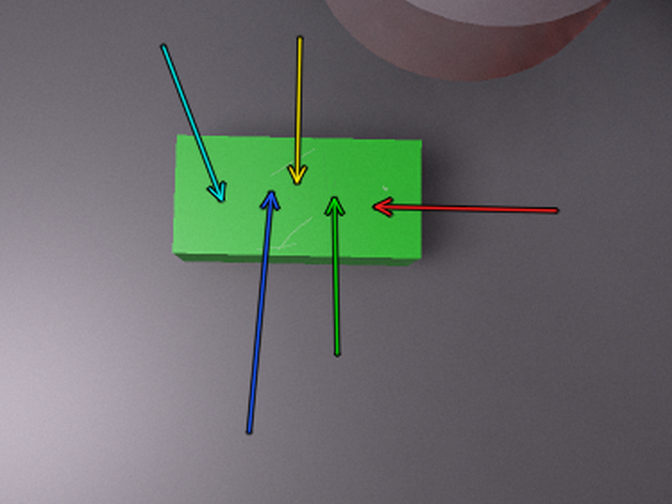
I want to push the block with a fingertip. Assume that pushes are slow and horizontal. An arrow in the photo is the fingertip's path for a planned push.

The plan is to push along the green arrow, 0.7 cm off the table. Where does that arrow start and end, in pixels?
From [337, 354] to [334, 199]

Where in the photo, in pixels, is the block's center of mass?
[297, 203]

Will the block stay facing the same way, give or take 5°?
No
